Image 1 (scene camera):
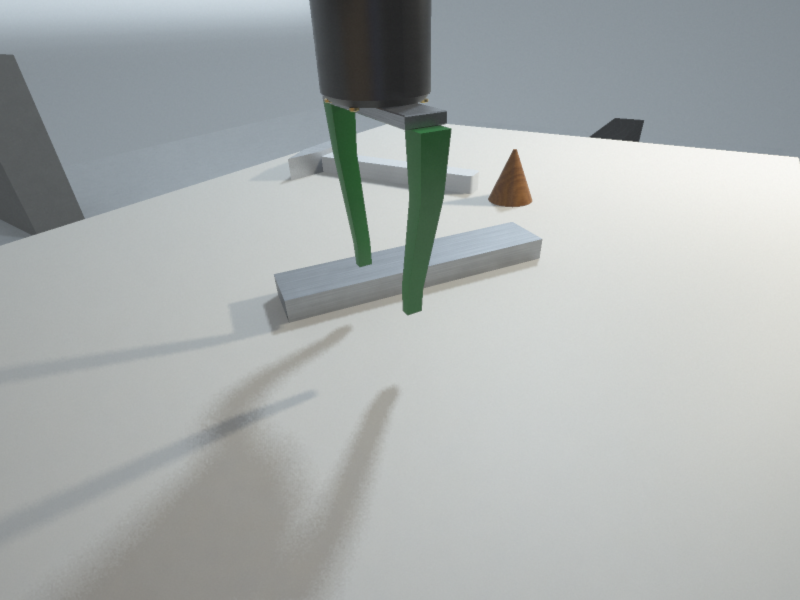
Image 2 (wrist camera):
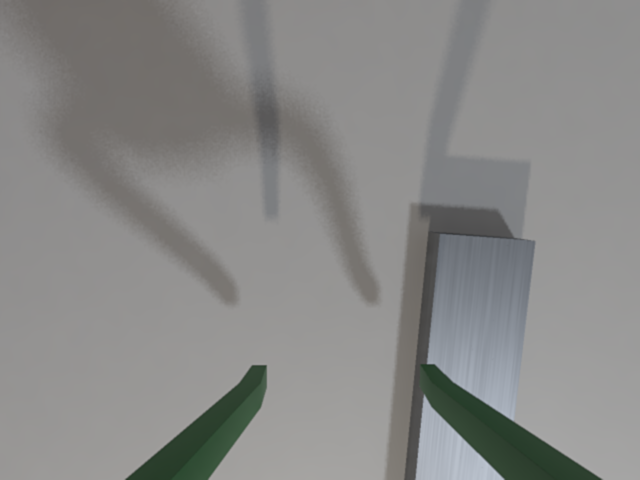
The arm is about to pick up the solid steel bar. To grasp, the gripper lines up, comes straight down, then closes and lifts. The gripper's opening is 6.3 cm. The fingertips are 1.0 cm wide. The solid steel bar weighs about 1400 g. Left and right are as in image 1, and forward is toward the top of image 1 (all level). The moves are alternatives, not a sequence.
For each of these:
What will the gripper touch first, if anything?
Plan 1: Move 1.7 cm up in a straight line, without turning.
Nothing
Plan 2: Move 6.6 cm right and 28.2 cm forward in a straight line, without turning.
Nothing
